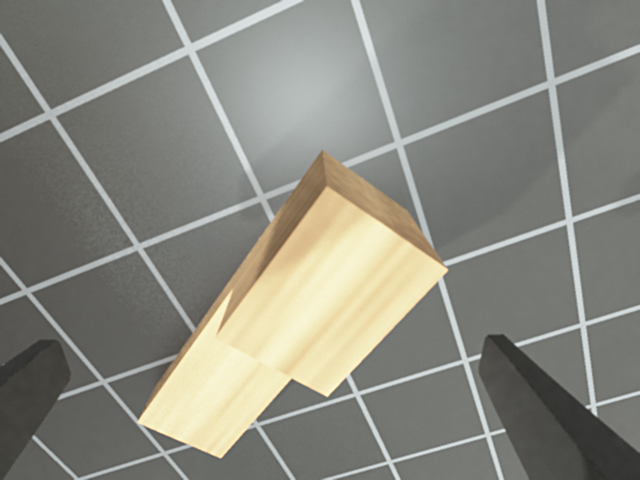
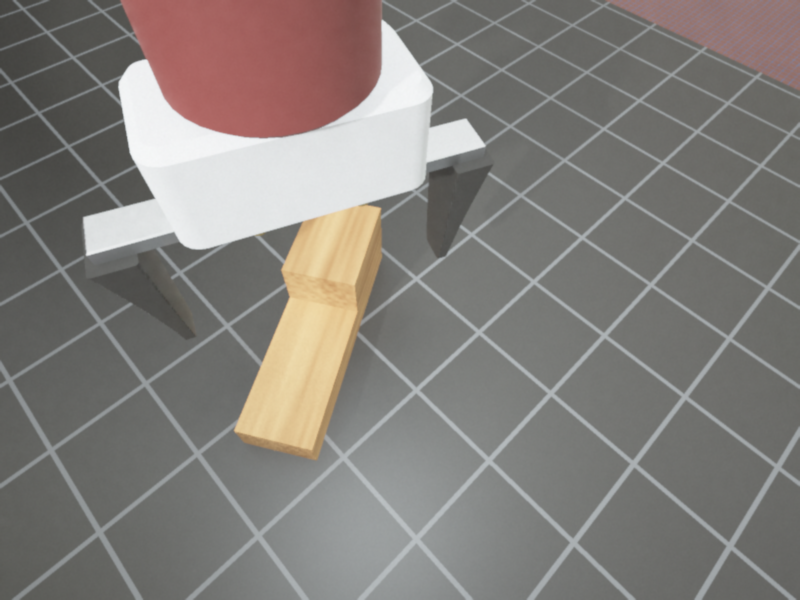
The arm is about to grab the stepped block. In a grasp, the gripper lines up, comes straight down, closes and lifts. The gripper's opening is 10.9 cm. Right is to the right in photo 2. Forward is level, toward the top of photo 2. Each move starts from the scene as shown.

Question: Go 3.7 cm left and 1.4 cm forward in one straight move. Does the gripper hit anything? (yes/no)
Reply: yes

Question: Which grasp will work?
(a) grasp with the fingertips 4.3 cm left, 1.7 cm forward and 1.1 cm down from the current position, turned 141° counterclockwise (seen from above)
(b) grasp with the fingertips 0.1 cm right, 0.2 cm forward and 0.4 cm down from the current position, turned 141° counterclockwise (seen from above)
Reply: (b)

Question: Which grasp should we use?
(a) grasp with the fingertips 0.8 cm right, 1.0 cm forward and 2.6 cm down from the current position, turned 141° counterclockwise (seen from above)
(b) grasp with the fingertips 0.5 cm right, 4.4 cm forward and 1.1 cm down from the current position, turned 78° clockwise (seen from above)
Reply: (a)
